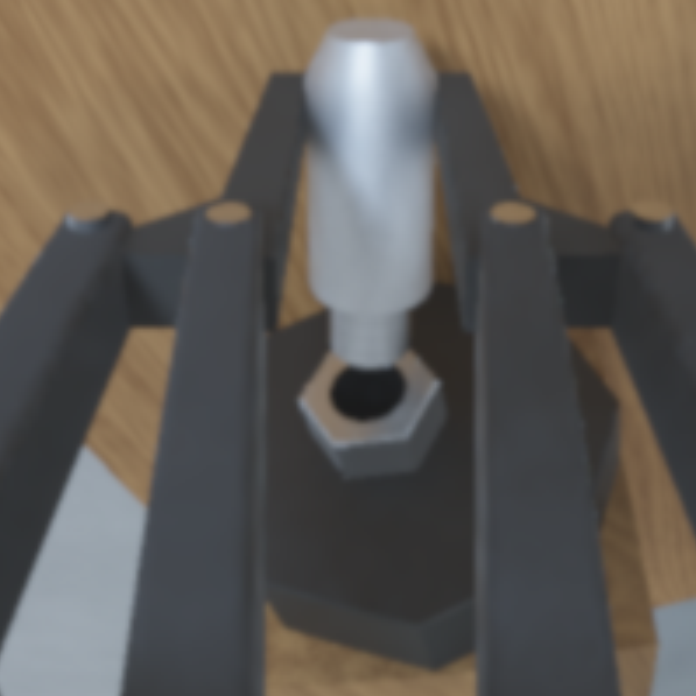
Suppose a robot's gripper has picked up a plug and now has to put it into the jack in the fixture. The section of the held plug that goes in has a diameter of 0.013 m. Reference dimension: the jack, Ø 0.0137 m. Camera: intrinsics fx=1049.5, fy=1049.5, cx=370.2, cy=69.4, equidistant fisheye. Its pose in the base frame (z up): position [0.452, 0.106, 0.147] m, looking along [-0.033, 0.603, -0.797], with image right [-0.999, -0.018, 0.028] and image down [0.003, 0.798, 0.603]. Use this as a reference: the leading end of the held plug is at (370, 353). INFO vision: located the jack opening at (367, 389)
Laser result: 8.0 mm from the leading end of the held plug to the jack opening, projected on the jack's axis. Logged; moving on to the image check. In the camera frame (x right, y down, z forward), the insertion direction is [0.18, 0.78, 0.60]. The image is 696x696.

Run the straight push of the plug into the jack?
No. Tilt the plug's back end 14 degrees to the left and 16 degrees nearer to the camera, pivoting on its tip. Move the plug 2 mm to the left and 1 mm nearer to the camera. Then push it straight in.
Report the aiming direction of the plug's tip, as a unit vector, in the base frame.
[-0.01, 0.95, 0.31]
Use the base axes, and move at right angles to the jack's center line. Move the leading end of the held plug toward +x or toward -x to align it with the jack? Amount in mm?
+x, 2 mm
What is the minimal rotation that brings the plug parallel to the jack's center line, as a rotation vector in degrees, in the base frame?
[-18, -4, 10]
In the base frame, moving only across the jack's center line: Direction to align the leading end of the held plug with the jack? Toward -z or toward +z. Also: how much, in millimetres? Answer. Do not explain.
+z, 2 mm
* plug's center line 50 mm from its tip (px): (370, 69)
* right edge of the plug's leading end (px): (397, 351)
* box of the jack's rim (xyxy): [329, 358, 407, 422]
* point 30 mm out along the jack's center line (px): (332, 277)
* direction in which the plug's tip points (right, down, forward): [0.00, 0.95, 0.33]
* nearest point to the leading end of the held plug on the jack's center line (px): (359, 362)
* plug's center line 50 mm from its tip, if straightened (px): (305, 130)
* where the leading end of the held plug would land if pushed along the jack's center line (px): (378, 381)
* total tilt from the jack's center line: 21 degrees
